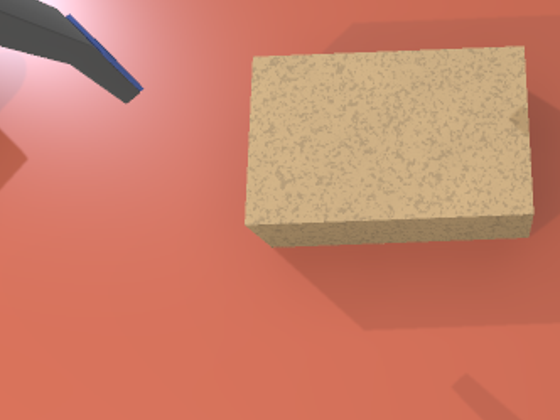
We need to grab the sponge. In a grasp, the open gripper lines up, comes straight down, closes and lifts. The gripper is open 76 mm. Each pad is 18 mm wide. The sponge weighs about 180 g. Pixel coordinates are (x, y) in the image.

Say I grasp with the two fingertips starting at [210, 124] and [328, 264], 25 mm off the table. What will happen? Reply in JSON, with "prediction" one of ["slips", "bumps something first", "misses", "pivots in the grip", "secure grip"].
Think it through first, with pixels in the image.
Way in: clear.
The fingers overlap it by 6 mm from their tips.
They meet a corner or a slope.
That's too steep for friction to hold.
Answer: {"prediction": "slips"}
